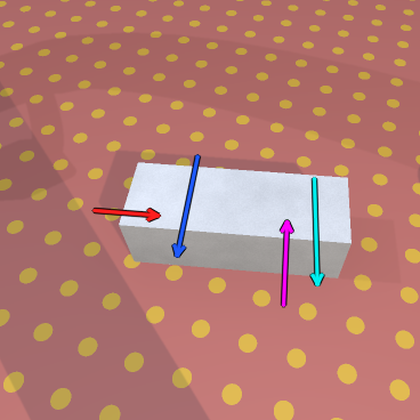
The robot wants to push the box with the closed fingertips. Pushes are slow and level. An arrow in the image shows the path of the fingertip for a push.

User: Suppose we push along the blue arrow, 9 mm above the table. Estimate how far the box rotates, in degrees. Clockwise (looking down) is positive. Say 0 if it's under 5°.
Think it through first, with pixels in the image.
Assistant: The push goes from (197, 156) to (177, 255).
In the image, it goes mostly down.
The center of mass is at (238, 220). Projected to the push's height, it's at (238, 230).
The push's line passes left of the center of mass.
Pushing down, left of the center of mass, turns it counterclockwise.
Answer: -37
